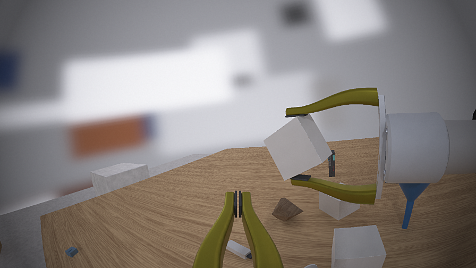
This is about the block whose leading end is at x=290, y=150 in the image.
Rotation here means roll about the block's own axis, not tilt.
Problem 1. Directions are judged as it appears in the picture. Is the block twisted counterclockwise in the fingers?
yes
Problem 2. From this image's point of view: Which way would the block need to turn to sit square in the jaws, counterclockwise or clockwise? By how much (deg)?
clockwise, 29°
